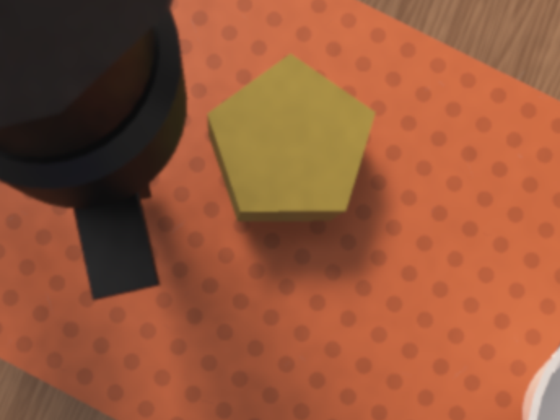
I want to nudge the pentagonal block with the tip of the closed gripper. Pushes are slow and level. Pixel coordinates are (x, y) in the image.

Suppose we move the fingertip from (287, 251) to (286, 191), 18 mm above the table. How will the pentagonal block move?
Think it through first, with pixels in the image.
In the image, it goes mostly up.
The center of mass is at (287, 149).
The push's line passes through the center of mass.
Pushing up, through the center of mass, slides it with almost no turn.
Answer: It slides along with almost no turn.
